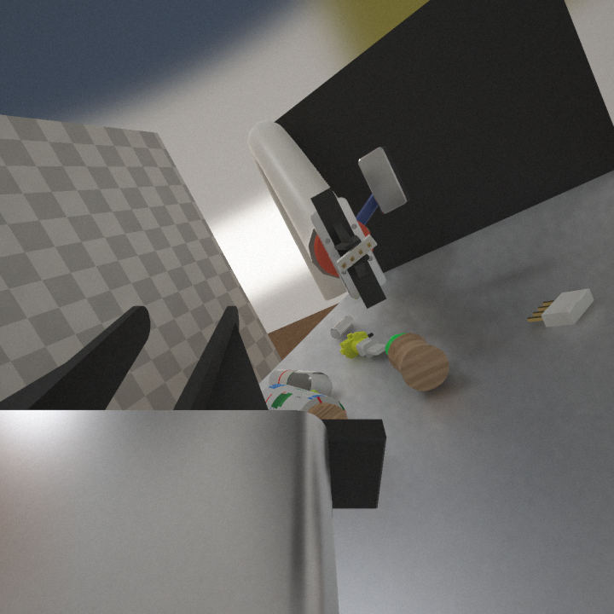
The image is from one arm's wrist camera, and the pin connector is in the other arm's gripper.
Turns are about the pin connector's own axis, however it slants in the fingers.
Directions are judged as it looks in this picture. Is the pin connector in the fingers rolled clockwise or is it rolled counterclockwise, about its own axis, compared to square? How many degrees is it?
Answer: Counterclockwise, 12 deg
